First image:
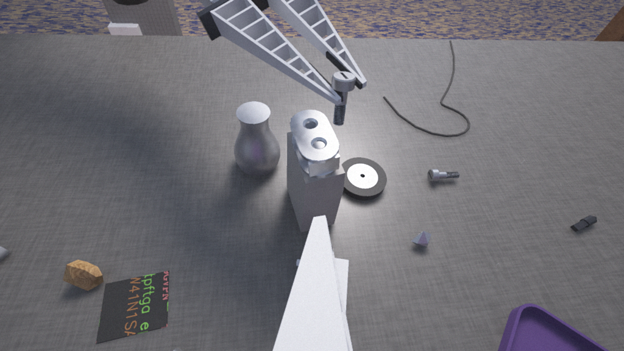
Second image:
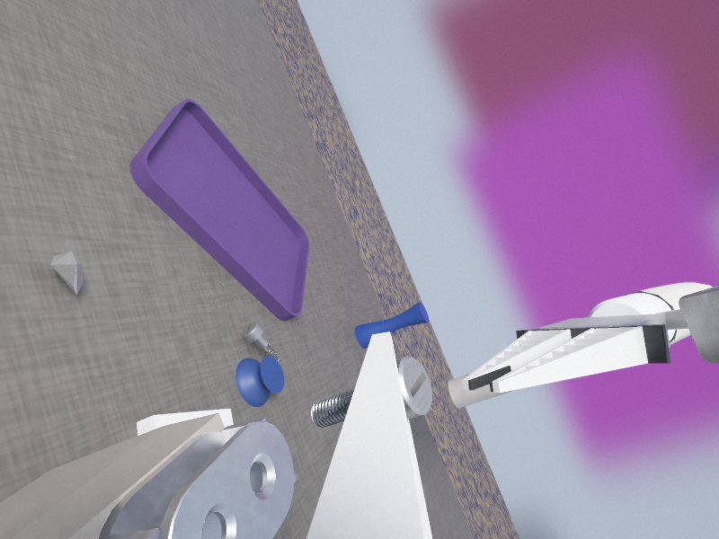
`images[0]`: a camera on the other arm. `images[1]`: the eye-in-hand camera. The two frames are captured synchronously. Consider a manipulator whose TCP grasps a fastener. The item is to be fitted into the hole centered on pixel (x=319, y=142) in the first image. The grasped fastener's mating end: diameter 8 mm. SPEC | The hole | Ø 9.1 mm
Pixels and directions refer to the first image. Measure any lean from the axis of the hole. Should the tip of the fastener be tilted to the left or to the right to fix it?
The tip should be tilted to the right.
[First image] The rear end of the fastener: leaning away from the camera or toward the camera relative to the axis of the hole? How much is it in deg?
Away, 13 degrees
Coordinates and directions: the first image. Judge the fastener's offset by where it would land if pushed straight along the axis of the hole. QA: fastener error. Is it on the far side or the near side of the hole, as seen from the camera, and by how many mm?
Near side, 1 mm
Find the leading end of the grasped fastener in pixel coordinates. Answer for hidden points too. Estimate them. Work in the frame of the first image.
(338, 123)
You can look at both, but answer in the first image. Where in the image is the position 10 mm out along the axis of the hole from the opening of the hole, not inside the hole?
(318, 133)
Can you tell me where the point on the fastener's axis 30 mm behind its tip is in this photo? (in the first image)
(343, 82)
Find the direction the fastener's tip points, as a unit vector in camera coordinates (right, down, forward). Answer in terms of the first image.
[-0.05, 0.76, 0.65]
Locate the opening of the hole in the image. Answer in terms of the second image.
(263, 476)
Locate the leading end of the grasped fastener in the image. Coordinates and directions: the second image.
(319, 414)
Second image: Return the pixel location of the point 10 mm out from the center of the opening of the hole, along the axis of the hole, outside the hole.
(291, 470)
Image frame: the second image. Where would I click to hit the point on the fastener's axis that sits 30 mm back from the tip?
(403, 388)
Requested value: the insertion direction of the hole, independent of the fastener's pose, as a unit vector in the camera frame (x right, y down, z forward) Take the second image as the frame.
[-0.91, 0.28, 0.30]
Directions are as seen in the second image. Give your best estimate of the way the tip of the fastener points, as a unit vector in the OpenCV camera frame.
[-0.79, 0.38, 0.49]
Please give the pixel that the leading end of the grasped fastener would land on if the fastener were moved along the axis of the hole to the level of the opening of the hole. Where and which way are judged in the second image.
(256, 427)
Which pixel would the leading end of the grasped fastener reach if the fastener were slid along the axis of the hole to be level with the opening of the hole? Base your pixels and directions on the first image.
(337, 143)
